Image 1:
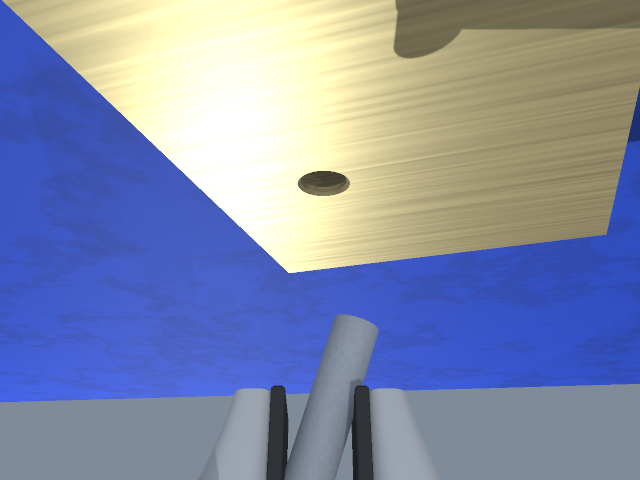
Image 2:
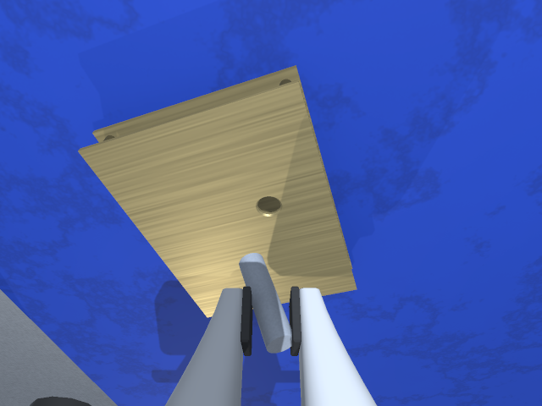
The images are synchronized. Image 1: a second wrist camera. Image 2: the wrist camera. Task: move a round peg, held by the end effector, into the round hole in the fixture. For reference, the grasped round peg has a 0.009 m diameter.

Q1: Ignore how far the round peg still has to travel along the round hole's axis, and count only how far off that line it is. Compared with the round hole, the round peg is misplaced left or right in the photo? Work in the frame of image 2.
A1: Left
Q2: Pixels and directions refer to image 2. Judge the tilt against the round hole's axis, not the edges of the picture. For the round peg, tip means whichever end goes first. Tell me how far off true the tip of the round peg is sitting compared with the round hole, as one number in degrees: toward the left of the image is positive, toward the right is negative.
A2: 18°
